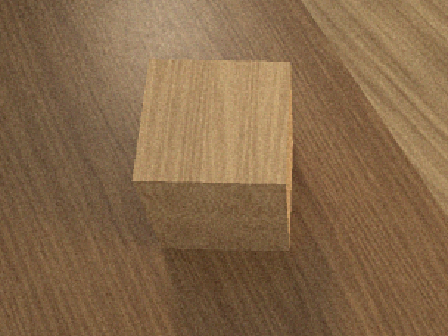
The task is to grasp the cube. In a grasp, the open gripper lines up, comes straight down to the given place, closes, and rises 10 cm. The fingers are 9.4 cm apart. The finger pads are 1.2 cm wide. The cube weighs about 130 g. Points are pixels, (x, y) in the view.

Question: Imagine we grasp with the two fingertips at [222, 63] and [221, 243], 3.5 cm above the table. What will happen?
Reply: It's held firmly, and lifts cleanly.
